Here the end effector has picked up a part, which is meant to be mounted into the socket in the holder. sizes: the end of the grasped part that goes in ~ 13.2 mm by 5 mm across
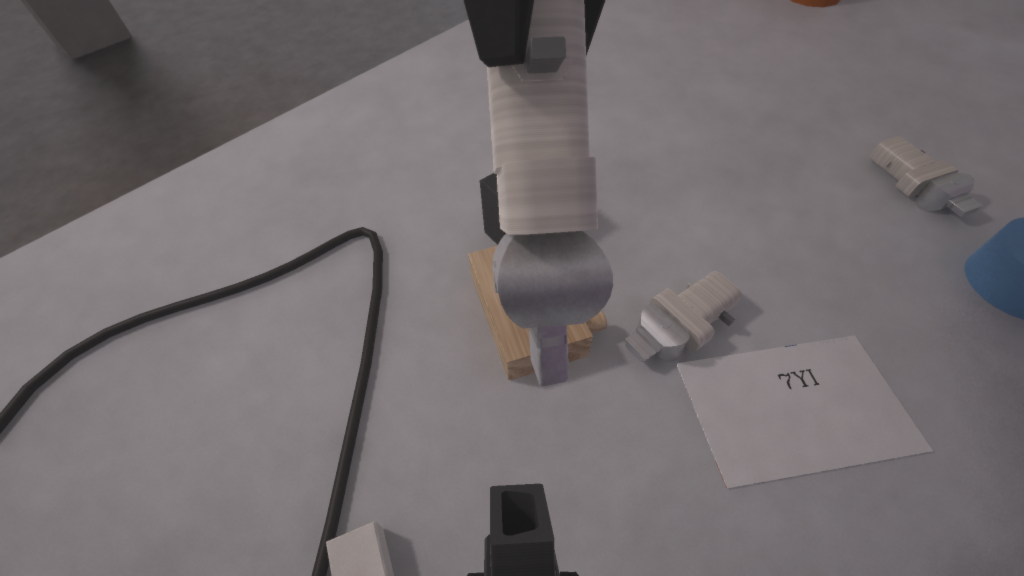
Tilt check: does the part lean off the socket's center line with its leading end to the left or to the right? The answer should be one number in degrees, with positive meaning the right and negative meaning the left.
1.5
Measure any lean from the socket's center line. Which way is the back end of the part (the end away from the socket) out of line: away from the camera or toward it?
Toward it
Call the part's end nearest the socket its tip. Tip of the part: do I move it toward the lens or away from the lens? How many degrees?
Toward the lens, 3.5°
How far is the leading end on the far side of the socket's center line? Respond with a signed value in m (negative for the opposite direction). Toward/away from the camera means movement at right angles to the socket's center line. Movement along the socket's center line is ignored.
-0.0046
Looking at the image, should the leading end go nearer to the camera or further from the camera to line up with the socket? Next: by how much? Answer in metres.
0.0046 m further
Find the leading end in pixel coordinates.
[549, 372]
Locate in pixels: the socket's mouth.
[519, 510]
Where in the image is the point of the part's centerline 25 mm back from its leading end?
[541, 221]
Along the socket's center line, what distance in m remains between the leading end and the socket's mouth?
0.0272 m
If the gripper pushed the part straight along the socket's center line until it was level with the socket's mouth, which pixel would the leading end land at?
[553, 525]
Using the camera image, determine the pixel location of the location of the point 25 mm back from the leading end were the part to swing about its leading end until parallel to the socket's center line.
[545, 221]
